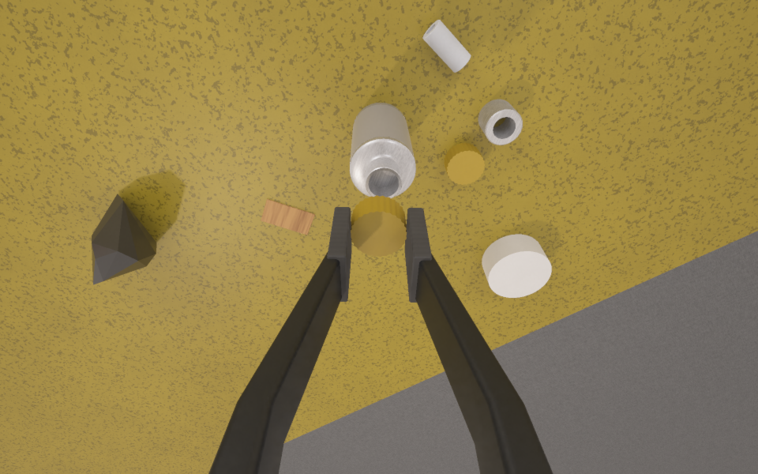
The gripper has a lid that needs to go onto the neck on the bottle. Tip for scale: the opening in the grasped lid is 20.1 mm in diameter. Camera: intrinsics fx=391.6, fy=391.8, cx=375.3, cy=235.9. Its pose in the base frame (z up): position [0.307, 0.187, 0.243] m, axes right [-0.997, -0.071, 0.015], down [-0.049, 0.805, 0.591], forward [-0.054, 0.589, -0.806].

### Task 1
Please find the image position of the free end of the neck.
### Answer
(383, 184)

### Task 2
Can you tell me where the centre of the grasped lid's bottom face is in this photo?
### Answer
(378, 218)

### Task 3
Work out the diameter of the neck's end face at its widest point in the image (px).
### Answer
37 px

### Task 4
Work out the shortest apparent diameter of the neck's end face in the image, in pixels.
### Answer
33 px

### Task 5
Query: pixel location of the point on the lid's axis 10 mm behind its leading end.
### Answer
(378, 231)

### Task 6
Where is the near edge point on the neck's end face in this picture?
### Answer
(382, 167)

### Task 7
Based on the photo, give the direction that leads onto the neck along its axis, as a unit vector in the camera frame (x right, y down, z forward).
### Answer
[-0.01, -0.59, 0.81]

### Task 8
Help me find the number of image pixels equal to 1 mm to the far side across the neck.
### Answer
1.8

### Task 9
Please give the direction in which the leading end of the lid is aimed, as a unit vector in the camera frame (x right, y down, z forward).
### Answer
[0.00, -0.60, 0.80]

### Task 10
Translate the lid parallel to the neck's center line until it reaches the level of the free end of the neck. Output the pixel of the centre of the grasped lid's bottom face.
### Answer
(377, 194)

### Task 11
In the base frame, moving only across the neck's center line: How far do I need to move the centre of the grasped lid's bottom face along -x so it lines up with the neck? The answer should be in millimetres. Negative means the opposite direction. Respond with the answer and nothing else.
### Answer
2.6

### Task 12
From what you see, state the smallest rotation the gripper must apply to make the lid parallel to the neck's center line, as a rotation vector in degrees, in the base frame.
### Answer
[1, -1, 0]

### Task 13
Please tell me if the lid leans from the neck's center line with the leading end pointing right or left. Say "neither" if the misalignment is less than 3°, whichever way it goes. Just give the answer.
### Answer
neither

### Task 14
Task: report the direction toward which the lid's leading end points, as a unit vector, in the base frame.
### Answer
[-0.01, -0.02, -1.00]

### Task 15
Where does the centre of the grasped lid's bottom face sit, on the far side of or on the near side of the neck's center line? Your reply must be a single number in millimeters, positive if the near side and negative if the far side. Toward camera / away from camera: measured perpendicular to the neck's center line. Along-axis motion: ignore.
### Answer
-5.4

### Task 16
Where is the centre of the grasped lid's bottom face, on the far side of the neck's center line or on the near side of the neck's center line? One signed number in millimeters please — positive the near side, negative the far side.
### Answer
-5.4

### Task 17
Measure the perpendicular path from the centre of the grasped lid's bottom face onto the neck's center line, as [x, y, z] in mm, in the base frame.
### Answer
[-2.6, -5.8, 0.0]

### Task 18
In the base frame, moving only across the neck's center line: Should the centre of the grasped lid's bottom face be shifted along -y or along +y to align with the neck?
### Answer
-y
